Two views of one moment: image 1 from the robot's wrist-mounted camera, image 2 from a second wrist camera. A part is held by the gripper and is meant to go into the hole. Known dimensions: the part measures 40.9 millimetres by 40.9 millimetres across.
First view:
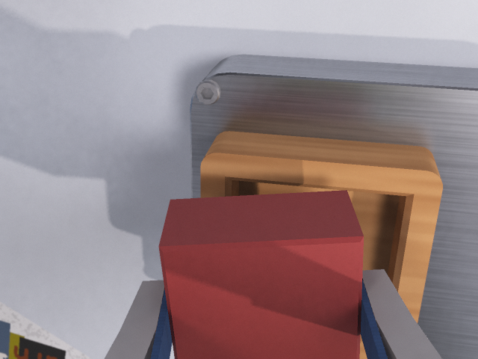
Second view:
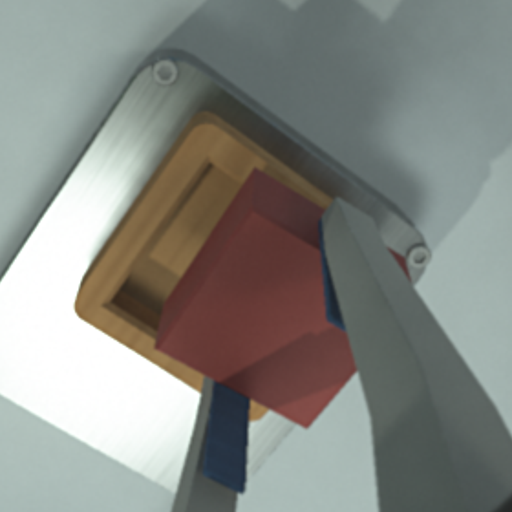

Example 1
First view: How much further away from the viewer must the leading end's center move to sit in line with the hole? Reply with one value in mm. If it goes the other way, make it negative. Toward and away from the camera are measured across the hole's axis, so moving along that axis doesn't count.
4.7
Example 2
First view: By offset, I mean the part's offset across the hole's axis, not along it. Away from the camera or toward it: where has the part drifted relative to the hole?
Toward it
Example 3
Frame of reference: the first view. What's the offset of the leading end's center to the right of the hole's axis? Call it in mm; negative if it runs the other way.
-12.1
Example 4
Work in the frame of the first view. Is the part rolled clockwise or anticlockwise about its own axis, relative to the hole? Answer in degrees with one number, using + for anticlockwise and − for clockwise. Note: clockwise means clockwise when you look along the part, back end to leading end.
5
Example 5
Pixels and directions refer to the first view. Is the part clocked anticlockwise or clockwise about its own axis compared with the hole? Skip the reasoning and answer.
Anticlockwise
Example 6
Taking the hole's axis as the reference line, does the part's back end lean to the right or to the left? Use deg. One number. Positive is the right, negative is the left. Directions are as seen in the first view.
10
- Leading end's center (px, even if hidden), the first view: (262, 266)
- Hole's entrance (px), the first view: (310, 264)
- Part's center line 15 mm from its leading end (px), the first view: (264, 304)
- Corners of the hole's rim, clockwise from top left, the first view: (230, 182), (406, 198), (384, 340), (228, 320)
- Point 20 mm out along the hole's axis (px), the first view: (305, 310)
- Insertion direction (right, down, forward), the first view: [0.17, -0.42, 0.89]
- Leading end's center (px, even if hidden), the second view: (281, 278)
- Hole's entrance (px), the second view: (230, 284)
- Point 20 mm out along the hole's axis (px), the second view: (234, 315)
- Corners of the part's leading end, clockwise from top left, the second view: (255, 170), (399, 256), (304, 373), (169, 299)
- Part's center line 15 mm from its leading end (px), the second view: (281, 310)
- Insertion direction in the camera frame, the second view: [-0.04, -0.41, 0.91]
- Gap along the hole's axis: 12.4 mm
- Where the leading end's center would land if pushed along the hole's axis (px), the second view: (276, 261)
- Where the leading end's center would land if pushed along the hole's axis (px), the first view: (268, 241)
